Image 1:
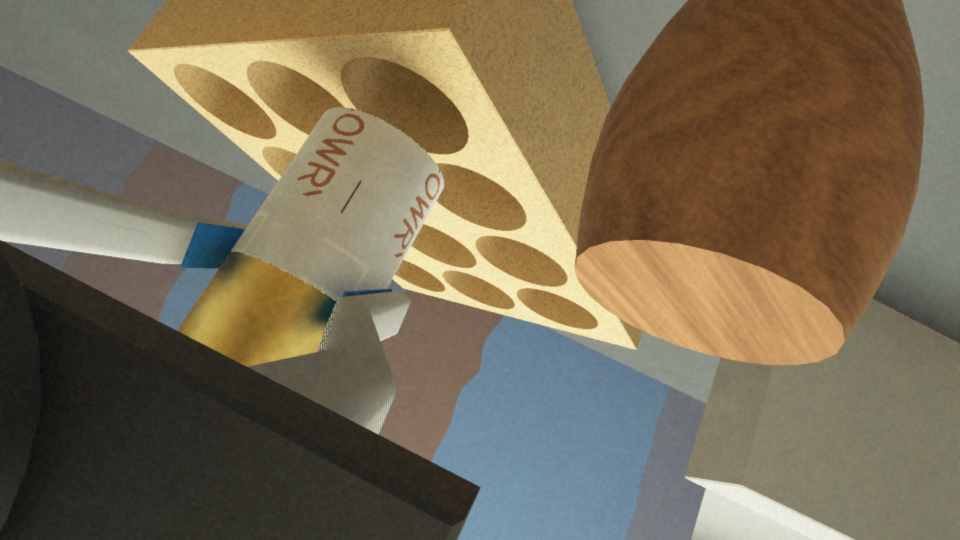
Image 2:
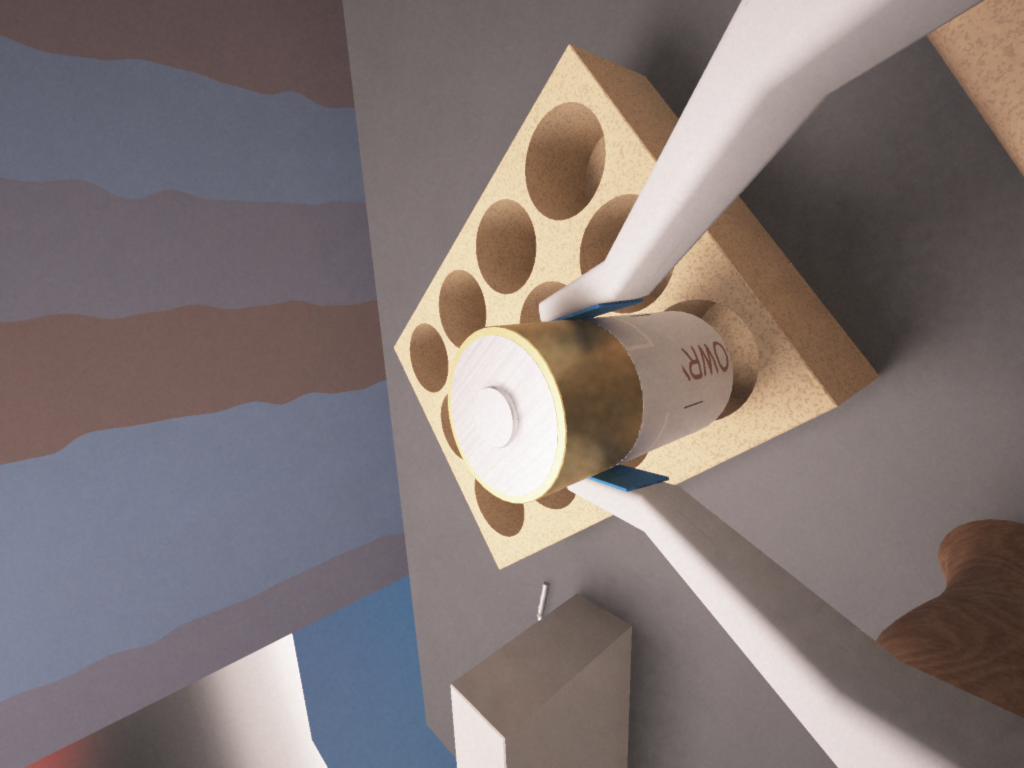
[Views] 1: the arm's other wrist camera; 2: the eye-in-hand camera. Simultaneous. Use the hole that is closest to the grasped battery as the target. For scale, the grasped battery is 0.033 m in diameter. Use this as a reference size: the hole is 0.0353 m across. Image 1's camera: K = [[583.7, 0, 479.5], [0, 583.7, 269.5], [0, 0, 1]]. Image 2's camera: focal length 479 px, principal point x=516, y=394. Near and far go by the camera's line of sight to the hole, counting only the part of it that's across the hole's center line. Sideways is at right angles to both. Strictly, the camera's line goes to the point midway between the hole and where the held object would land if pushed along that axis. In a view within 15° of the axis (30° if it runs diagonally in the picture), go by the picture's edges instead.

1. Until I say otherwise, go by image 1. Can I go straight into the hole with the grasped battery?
Not yet. Move the grasped battery 0.9 mm left. Then guide it straight in.
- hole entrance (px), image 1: x=404, y=110
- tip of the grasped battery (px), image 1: x=384, y=153
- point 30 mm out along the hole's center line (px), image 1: x=347, y=209
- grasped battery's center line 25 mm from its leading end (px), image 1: x=331, y=239
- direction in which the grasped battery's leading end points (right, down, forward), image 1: [0.43, -0.85, 0.31]
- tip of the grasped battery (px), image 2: x=671, y=373
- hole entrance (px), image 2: x=694, y=361
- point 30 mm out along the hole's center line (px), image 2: x=634, y=380
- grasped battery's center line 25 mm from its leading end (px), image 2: x=615, y=387
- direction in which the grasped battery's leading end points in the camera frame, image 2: [0.74, -0.16, 0.66]
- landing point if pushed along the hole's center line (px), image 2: x=696, y=365
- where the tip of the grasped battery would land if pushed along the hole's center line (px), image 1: x=408, y=110
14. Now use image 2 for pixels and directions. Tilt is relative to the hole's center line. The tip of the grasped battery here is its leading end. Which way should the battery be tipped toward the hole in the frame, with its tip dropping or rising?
rising
